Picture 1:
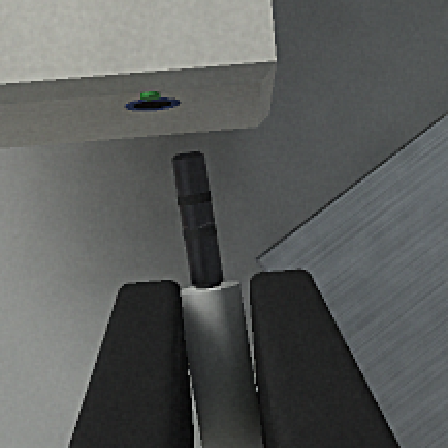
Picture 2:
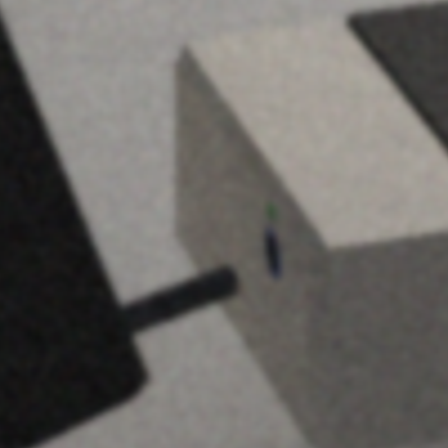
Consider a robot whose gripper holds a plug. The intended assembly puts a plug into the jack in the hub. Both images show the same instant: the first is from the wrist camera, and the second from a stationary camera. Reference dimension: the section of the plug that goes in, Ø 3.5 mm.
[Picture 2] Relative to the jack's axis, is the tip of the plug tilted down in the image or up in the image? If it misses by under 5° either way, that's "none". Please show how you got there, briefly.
Tip at (235, 277)
10 mm back along its center line: (146, 312)
If it were straight, that would be at (142, 291)
The difference has a component of 21.0 px down in the image
At about 9.78 px/mm, that's 21.0 / 9.78 = 2.1 mm
Its rear end leans asin(2.1 / 10) = 12° that way, so its tip points up in the image
Answer: up
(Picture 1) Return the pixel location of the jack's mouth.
(152, 104)
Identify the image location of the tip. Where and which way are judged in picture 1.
(187, 152)
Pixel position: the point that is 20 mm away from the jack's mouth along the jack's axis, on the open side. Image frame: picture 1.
(169, 299)
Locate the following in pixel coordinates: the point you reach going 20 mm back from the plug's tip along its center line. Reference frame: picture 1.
(217, 343)
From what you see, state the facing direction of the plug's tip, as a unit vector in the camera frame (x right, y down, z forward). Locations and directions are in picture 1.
[-0.15, -0.96, -0.23]
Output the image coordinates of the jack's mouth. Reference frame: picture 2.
(272, 252)
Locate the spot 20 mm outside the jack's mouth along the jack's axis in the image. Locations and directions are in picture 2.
(87, 280)
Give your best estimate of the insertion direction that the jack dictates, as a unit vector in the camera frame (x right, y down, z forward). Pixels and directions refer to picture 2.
[0.97, -0.13, 0.18]
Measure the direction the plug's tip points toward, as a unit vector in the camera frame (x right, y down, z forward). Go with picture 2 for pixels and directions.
[0.93, -0.34, 0.15]
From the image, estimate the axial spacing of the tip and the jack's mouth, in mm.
5.1 mm
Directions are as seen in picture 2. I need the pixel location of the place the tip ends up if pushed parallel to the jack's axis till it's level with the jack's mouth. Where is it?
(282, 270)
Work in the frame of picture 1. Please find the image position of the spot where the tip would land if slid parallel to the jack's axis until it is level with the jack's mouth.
(182, 102)
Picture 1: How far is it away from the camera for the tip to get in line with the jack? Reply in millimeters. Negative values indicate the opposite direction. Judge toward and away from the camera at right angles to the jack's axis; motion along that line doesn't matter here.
-0.4
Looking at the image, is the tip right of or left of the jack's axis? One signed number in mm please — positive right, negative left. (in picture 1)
3.1
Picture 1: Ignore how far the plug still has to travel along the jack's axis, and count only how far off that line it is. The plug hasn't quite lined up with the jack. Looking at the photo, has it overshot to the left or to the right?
It has overshot to the right.
